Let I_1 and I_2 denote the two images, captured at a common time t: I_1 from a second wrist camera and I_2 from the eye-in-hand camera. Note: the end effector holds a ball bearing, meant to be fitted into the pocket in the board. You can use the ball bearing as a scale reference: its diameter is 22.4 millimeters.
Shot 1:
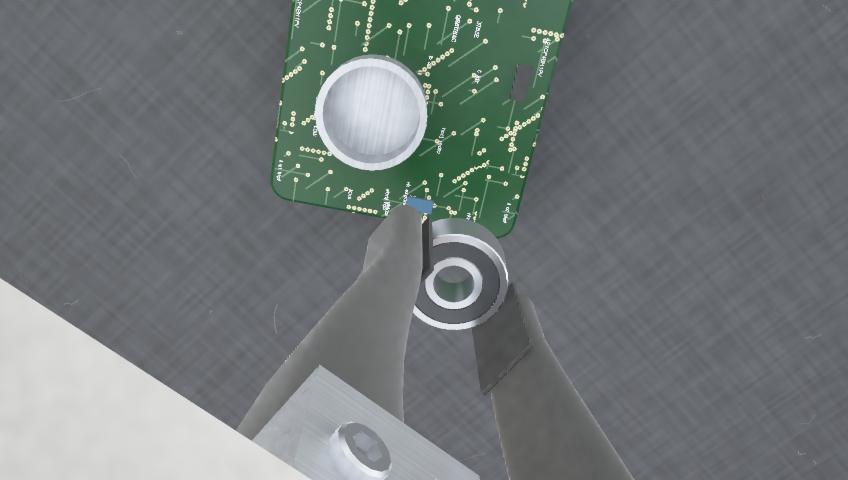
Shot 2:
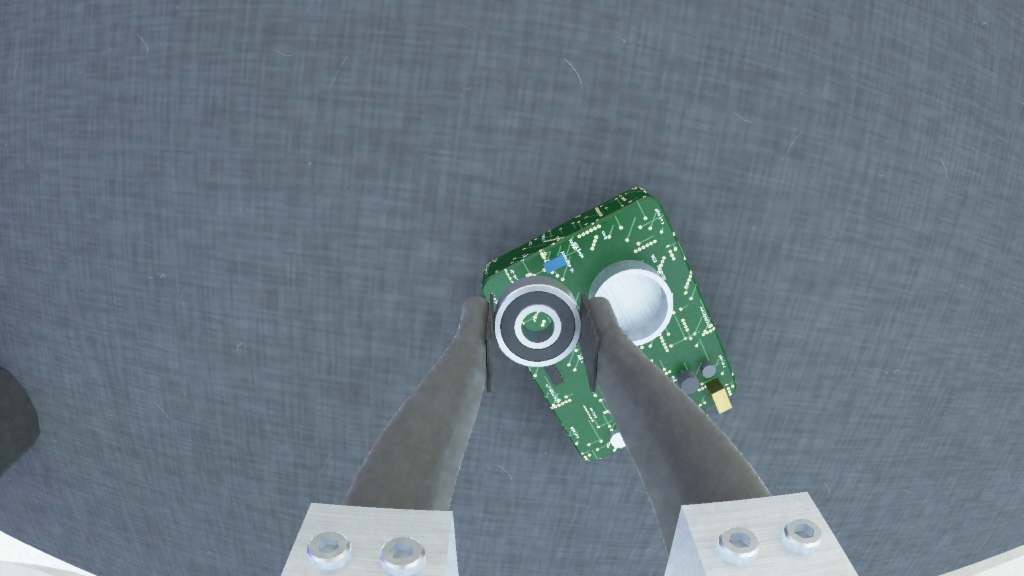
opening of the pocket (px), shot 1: [371, 116]
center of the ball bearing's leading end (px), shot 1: [453, 265]
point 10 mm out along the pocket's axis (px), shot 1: [368, 124]
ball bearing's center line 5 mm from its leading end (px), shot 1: [453, 276]
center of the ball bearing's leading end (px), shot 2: [536, 316]
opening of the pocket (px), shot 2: [633, 308]
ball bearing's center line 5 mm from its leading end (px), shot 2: [537, 322]
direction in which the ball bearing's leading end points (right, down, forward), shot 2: [0.00, -0.28, 0.96]
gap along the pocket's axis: 2.67 cm
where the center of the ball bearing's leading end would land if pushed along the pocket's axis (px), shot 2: [533, 282]
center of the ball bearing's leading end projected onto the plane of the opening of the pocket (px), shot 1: [449, 224]
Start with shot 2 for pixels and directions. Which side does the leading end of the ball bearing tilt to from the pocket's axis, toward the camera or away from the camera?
away
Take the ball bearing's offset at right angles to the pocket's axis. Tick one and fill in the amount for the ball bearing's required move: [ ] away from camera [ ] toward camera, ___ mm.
Away from camera, 19.4 mm
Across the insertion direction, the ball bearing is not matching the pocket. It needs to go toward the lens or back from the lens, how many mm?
Back from the lens, 19.4 mm.
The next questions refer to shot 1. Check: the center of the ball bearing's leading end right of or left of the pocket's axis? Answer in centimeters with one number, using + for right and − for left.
1.90
